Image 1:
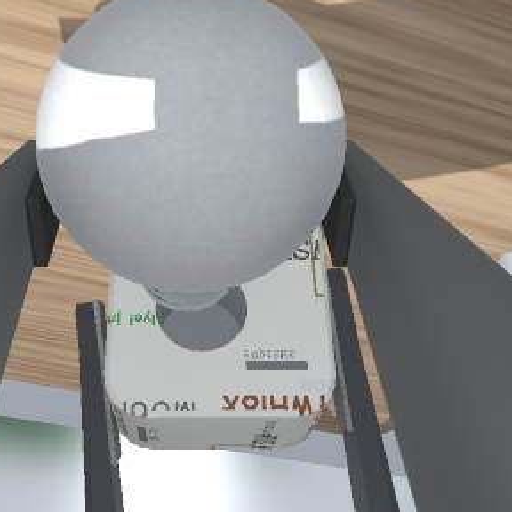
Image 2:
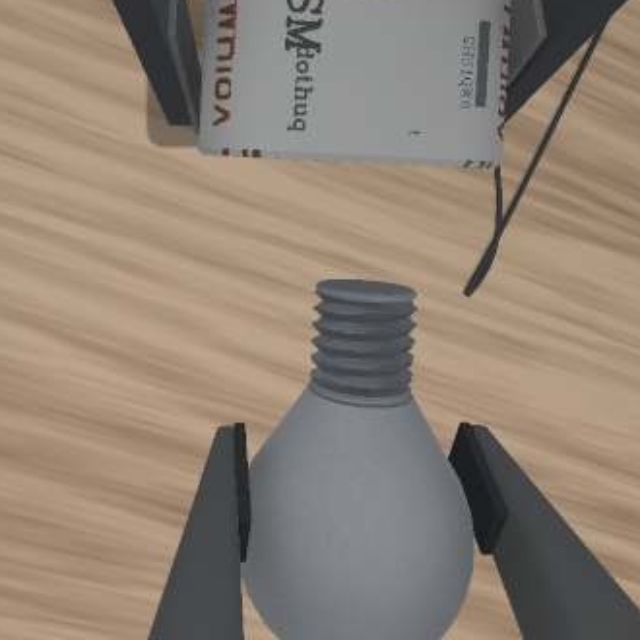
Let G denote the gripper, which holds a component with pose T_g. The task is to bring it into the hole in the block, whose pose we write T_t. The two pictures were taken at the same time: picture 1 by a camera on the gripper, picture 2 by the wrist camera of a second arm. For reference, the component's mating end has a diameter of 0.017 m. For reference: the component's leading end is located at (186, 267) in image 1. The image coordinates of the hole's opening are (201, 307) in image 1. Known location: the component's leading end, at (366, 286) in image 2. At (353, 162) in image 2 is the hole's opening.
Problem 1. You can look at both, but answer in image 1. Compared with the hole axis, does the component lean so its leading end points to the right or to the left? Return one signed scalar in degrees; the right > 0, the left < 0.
-1
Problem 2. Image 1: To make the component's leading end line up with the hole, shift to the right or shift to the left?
right
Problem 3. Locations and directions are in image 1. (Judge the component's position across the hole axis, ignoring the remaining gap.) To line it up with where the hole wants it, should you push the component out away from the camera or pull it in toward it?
Push out
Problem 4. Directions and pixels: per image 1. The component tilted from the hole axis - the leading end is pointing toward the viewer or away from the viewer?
away
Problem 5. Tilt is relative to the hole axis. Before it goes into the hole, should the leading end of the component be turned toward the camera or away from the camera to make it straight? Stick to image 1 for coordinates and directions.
toward
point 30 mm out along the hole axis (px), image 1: (203, 233)
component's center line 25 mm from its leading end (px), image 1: (188, 195)
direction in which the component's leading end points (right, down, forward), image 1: [-0.03, 0.48, 0.88]
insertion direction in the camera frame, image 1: [-0.01, 0.51, 0.86]
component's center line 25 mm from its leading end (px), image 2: (356, 439)
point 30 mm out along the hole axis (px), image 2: (344, 343)
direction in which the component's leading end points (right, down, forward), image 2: [0.06, -1.00, 0.02]
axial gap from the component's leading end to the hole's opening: 20.1 mm
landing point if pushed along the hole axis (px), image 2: (372, 163)
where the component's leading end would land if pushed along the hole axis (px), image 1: (187, 313)
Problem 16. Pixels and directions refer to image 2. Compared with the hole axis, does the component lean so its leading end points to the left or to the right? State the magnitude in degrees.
0 degrees
